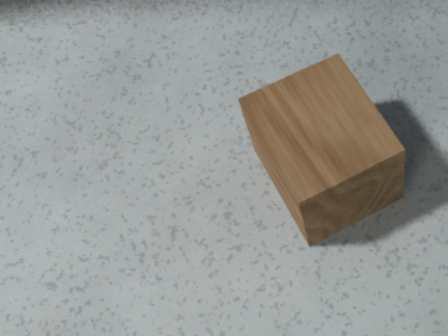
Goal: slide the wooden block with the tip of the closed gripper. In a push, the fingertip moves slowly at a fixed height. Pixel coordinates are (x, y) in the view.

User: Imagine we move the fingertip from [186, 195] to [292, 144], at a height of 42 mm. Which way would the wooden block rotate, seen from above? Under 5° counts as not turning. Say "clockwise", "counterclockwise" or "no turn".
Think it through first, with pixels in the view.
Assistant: In the view, it goes mostly right.
The center of mass is at [323, 150]. Projected to the push's height, it's at [320, 130].
The push's line passes through the center of mass.
Pushing right, through the center of mass, slides it with almost no turn.
Answer: no turn
